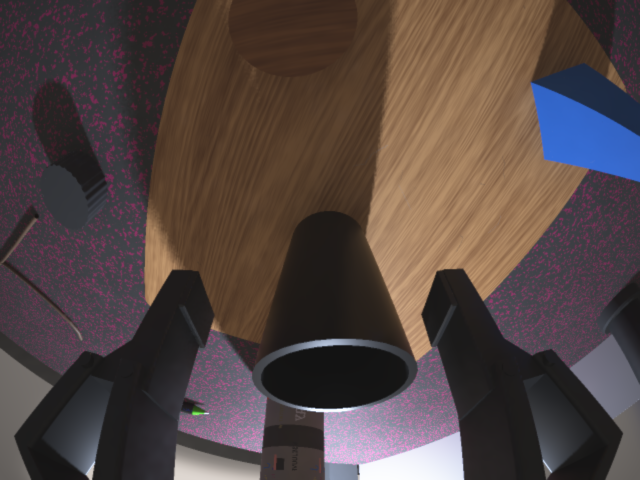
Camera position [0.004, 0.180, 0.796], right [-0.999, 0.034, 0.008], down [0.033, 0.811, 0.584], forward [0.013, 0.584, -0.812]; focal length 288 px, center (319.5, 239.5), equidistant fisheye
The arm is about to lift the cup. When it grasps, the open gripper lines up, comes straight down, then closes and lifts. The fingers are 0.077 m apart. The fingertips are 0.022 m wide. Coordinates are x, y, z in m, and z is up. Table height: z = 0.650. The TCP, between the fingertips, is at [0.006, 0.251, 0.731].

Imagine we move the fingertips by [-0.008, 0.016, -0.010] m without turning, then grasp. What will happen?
It's held firmly, and lifts cleanly.

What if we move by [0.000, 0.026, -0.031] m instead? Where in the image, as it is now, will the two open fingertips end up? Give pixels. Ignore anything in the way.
[239, 284] and [399, 284]

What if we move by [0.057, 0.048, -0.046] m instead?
[168, 293] and [288, 297]

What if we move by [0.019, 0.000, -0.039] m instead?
[195, 233] and [362, 232]

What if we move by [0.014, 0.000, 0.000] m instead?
[172, 293] and [389, 296]
